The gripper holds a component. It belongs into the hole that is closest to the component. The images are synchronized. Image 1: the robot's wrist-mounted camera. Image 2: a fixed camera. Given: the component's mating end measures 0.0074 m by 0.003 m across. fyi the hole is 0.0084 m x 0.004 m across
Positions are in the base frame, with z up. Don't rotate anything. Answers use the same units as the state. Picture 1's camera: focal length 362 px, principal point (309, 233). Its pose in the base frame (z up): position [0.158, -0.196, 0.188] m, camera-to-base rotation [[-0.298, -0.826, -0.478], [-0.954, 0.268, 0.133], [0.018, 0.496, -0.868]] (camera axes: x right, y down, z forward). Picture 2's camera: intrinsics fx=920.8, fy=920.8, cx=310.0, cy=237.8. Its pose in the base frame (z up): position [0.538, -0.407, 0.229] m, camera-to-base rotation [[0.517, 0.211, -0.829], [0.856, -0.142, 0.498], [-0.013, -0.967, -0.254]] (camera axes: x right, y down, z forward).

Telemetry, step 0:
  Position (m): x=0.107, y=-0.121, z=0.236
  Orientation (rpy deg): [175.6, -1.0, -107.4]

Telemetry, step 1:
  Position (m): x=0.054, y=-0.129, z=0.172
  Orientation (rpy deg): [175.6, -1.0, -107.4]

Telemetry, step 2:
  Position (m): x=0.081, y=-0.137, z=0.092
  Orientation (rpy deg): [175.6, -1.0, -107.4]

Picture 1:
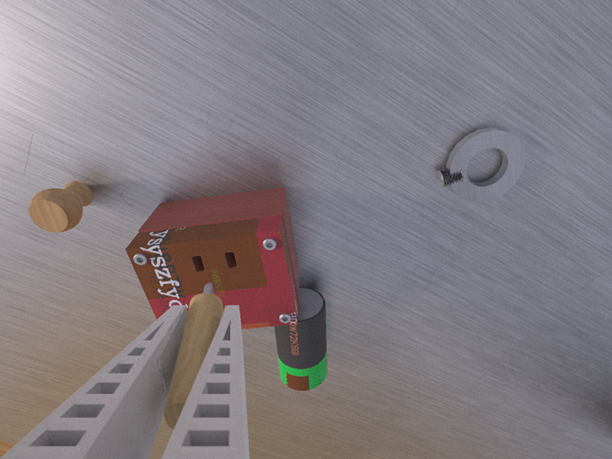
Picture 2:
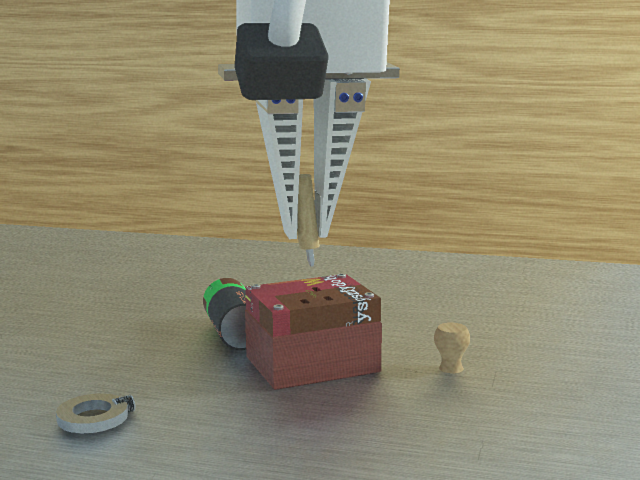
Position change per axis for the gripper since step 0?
x=-0.026, y=-0.016, z=-0.144
